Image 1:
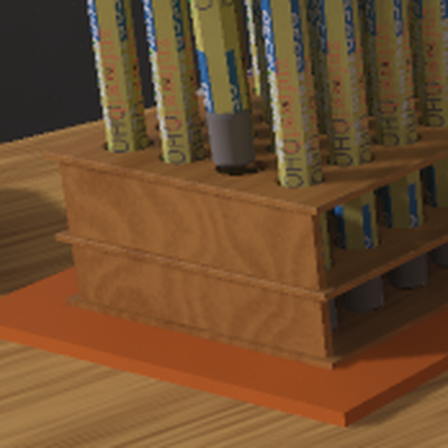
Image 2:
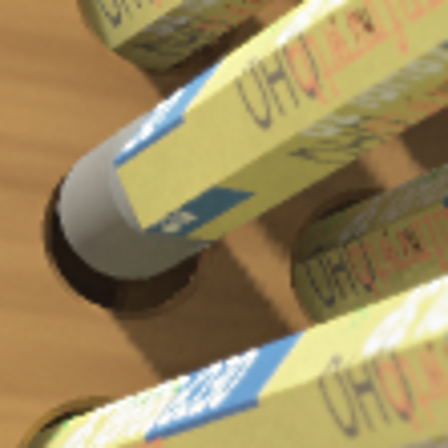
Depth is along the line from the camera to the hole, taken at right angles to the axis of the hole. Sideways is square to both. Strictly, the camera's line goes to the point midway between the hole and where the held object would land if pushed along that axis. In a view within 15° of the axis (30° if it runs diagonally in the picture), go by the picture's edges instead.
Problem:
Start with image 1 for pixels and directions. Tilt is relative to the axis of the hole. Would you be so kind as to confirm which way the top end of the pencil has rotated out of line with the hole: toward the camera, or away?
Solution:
Away

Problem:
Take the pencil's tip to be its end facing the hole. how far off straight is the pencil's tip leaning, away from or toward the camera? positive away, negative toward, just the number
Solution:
-2°

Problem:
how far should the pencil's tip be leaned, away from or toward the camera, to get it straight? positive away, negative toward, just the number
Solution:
+2°

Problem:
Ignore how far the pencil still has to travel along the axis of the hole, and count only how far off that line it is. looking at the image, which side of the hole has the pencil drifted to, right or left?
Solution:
left

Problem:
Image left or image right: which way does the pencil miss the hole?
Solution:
Image left

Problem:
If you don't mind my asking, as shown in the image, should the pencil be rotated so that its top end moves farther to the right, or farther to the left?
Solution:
Its top end should move 2° farther to the right.

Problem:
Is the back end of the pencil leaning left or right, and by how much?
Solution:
Left, 2°
